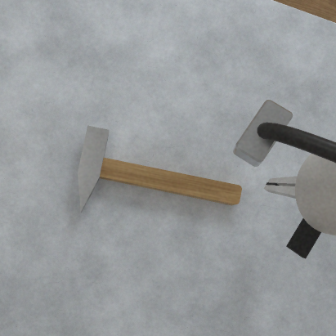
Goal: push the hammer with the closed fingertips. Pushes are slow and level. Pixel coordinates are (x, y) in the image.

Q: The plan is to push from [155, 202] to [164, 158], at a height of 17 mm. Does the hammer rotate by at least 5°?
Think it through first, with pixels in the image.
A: In the image, it goes mostly up.
The center of mass is at [99, 164].
The push's line passes right of the center of mass.
Pushing up, right of the center of mass, turns it counterclockwise.
Answer: Yes
